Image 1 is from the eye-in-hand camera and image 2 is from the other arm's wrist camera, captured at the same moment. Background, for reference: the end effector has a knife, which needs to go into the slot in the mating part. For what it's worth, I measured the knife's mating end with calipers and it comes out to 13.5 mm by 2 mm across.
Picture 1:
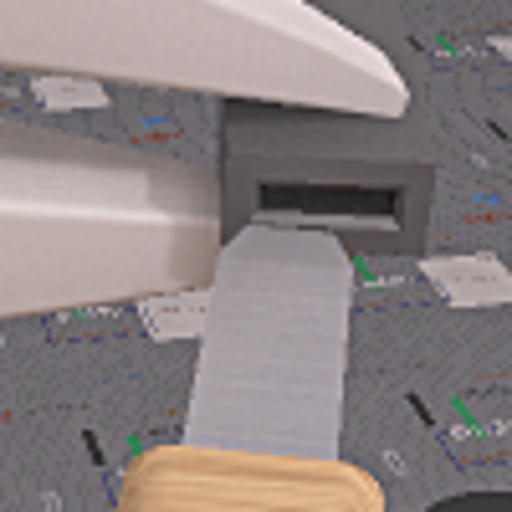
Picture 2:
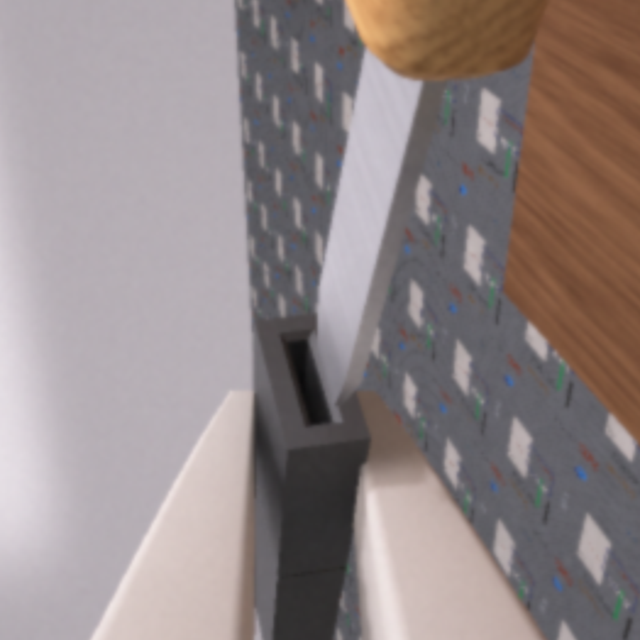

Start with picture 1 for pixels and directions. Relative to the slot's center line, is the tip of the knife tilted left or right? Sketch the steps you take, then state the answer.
Tip at (290, 233)
30 mm back along its center line: (269, 382)
If it were straight, that would be at (302, 375)
The difference has a component of 34.0 px left
At about 10.87 px/mm, that's 34.0 / 10.87 = 3.1 mm
Its back end leans asin(3.1 / 30) = 6° that way, so its tip points right
Answer: right

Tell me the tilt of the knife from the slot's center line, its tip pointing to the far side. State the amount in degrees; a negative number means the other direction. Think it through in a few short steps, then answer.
Tip at (290, 233)
30 mm back along its center line: (269, 382)
If it were straight, that would be at (302, 375)
The difference has a component of 3.9 px to the far side
At about 9.51 px/mm, that's 3.9 / 9.51 = 0.4 mm
Its back end leans asin(0.4 / 30) = 1° that way, so its tip points to the near side
Answer: -1

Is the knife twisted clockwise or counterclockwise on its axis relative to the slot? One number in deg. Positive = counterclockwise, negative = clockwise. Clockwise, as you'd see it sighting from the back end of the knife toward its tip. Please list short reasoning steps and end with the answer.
Across its tip, its midline runs from (247, 229) to (332, 237)
Matched to the slot, that would run from (247, 229) to (332, 237)
So it's rolled about 0°
Answer: 0

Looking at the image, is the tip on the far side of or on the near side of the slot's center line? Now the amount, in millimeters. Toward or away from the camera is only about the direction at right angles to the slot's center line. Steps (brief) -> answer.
Picture 1: tip at (290, 233), slot at (327, 205)
Picture 2: tip at (329, 375), slot at (309, 376)
Let g be the gap along the axis, d the offset away from picture 1's camera, and s the offset to the right in picture 1
s ≈ -4.2 mm
In picture 1 it looks 2.2 mm out along the axis: 0.42 g + 0.91 d + 0.02 s = 2.2
In picture 2 it looks 0.3 mm out along the axis: 0.66 g + 0.35 d + 0.66 s = 0.3
Solving: g = 4.4 mm, d = 0.5 mm
Answer: far side, 0.5 mm

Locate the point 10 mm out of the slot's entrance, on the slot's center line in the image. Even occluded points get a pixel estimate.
(332, 247)

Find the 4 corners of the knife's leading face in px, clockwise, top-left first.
(248, 224), (333, 232), (332, 241), (247, 233)

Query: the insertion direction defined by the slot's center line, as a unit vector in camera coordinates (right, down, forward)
[0.02, -0.61, 0.79]

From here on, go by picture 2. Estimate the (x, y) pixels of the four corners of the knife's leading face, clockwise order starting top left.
(318, 347), (325, 346), (342, 405), (333, 406)

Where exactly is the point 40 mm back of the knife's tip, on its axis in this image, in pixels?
(392, 110)

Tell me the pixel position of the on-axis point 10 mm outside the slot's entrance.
(315, 321)

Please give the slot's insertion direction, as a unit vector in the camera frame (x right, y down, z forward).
[-0.03, 0.66, 0.75]

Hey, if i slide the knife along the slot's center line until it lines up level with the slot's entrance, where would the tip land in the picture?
(327, 398)

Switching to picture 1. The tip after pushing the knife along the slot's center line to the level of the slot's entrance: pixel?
(288, 215)

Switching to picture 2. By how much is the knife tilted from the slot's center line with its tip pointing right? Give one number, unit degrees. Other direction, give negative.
-4

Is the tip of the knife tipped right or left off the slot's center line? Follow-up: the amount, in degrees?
left, 4 degrees
